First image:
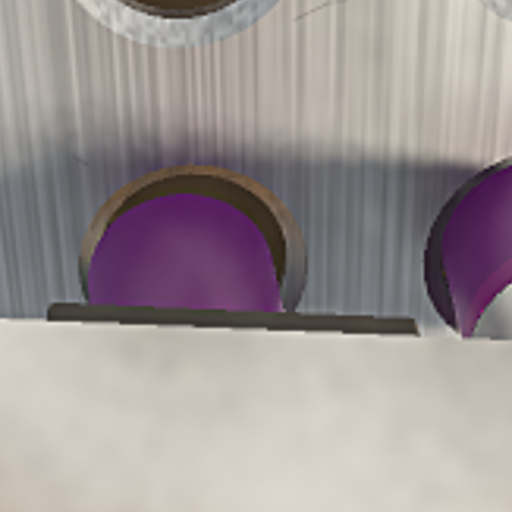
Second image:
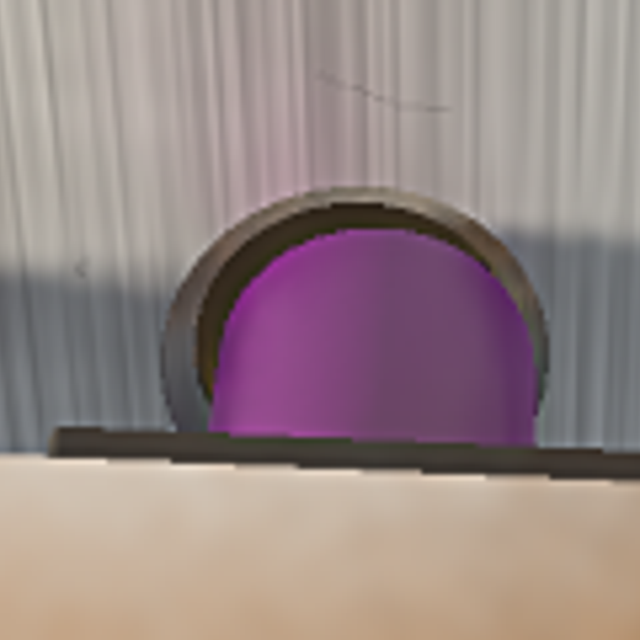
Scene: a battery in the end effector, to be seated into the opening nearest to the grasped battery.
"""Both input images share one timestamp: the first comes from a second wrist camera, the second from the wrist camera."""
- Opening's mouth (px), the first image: (193, 270)
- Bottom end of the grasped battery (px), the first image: (180, 276)
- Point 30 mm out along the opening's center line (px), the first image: (197, 504)
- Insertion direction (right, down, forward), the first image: [0.00, -0.66, 0.75]
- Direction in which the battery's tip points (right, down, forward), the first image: [-0.07, -0.65, 0.76]
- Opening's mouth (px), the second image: (354, 366)
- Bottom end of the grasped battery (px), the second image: (376, 368)
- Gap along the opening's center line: 0.6 mm
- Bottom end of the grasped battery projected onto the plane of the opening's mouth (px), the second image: (376, 362)
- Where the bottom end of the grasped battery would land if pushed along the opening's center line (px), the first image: (180, 272)
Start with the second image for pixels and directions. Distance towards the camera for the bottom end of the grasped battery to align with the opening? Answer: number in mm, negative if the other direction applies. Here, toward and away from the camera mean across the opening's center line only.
-0.1
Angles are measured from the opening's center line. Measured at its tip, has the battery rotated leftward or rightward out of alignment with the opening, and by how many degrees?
Rightward, 4°
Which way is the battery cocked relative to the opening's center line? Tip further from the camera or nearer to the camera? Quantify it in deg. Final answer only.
0°
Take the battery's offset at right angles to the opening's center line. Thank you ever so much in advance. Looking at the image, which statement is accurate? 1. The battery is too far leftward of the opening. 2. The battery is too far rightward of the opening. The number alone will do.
2
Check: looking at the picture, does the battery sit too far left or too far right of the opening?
Too far right
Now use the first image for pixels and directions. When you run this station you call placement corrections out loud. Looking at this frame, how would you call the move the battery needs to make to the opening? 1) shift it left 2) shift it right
2
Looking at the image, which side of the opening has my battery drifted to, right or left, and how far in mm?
Left, 1.0 mm
